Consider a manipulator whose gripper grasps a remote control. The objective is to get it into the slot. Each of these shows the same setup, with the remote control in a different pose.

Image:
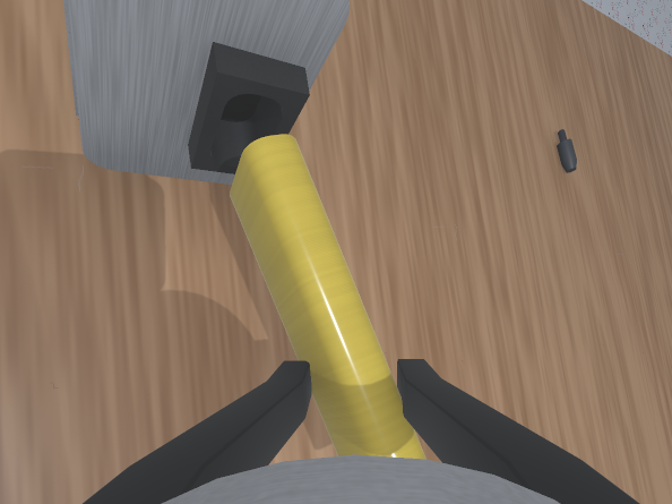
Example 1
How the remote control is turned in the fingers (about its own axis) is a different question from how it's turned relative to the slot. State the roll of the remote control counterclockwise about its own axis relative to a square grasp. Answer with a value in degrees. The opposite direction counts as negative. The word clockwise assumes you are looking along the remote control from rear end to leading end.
-27

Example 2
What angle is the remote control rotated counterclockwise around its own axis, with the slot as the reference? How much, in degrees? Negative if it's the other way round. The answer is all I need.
4

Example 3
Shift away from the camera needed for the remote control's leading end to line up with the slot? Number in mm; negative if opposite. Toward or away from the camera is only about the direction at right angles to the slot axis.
5

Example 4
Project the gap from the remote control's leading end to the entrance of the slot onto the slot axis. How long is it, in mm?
17 mm

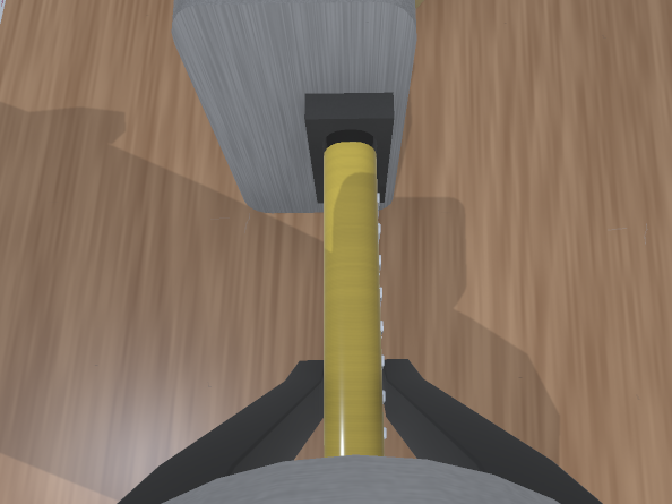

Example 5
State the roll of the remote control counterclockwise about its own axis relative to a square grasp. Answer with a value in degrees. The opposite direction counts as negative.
0

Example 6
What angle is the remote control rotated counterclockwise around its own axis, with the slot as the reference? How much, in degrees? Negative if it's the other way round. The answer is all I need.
0

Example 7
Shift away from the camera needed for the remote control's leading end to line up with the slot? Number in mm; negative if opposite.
0

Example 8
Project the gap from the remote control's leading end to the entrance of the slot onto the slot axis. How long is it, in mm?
4 mm

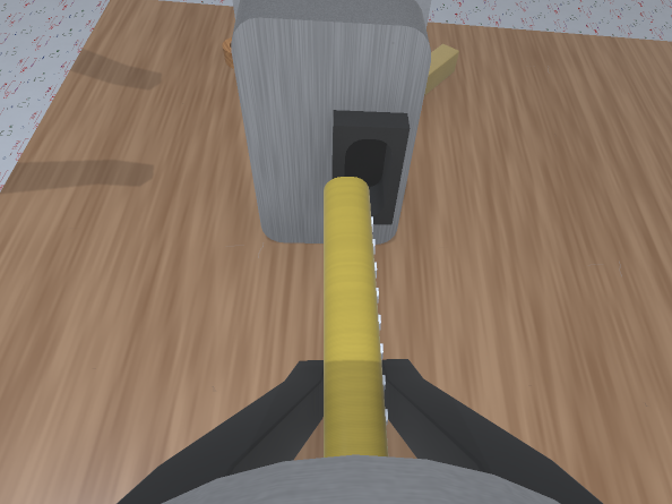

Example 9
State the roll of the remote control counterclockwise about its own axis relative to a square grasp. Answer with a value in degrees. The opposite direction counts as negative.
0

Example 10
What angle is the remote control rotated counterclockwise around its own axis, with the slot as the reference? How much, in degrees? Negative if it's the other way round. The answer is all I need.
4

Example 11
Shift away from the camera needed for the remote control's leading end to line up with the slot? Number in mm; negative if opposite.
-6

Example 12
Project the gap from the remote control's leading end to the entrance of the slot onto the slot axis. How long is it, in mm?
13 mm

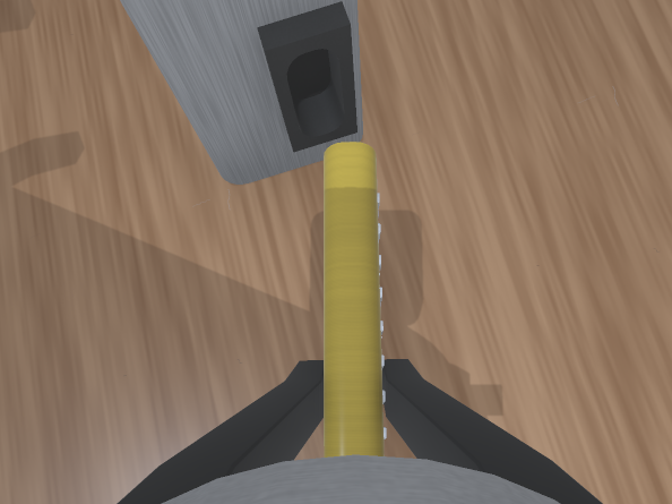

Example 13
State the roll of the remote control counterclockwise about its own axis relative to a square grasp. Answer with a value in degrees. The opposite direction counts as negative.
0

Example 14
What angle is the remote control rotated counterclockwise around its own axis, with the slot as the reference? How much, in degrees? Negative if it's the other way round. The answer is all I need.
-3

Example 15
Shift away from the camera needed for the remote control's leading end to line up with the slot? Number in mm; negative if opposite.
-7

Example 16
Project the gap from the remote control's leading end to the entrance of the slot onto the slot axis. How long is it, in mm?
33 mm

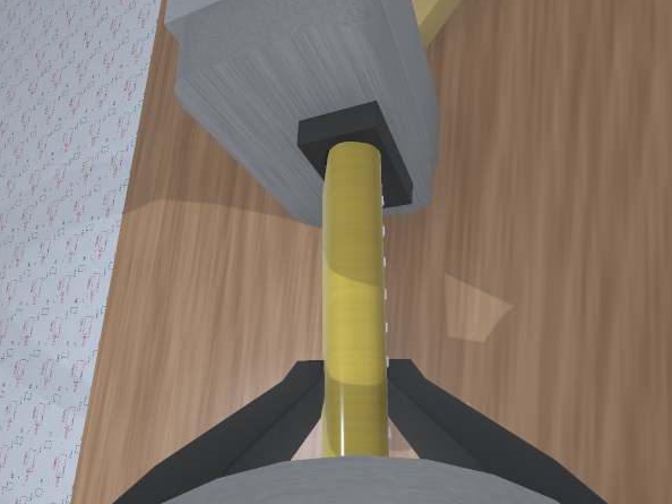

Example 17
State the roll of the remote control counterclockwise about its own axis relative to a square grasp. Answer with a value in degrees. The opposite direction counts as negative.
-9

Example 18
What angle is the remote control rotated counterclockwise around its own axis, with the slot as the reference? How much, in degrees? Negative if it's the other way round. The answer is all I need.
-31

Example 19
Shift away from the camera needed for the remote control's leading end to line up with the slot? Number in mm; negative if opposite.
5

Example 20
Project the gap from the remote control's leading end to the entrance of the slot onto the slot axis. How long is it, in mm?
3 mm

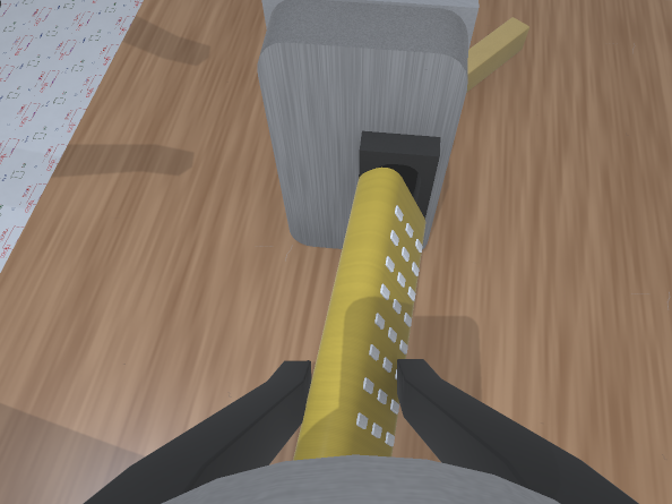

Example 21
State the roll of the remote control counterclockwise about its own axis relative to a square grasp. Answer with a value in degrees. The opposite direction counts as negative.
30

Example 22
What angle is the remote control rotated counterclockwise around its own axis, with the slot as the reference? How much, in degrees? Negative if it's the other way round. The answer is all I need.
31

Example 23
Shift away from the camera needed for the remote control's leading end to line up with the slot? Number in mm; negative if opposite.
0

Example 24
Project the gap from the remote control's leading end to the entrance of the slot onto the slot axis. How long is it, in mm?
2 mm

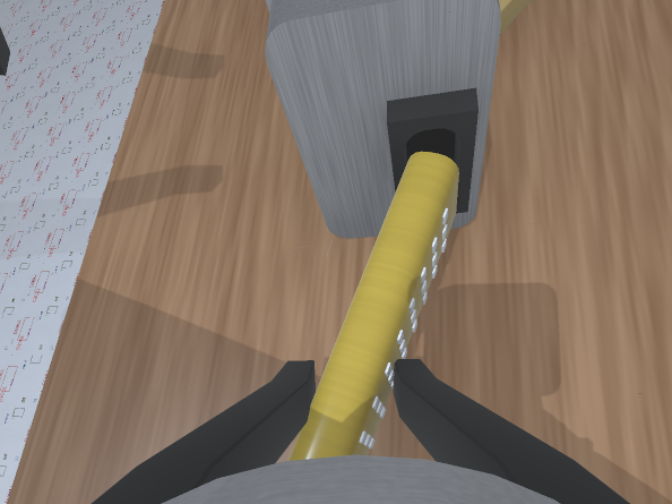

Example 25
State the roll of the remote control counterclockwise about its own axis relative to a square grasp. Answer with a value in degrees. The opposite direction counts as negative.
11

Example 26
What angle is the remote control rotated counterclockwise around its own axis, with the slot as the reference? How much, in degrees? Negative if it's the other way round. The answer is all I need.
-1

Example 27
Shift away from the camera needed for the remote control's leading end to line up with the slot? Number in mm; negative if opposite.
-3

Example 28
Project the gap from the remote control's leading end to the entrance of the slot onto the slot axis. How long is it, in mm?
5 mm

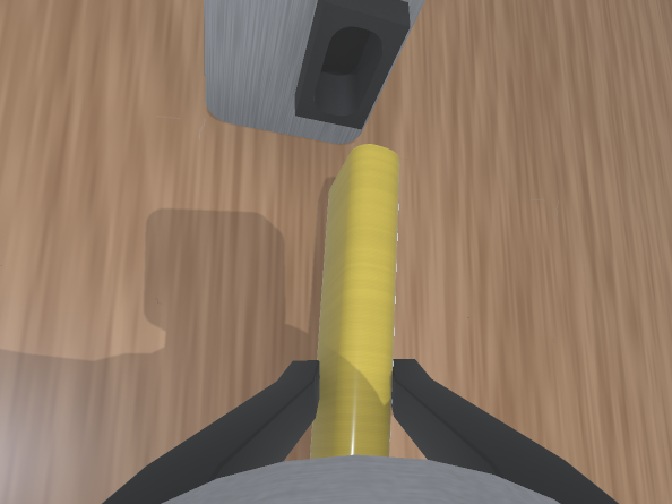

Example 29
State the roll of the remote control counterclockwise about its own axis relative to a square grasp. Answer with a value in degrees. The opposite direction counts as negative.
-21

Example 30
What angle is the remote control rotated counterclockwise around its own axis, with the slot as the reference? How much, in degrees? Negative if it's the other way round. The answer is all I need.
-3

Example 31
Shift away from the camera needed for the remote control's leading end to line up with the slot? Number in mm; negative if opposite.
-11

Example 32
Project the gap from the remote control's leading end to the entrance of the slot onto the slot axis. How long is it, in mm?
37 mm
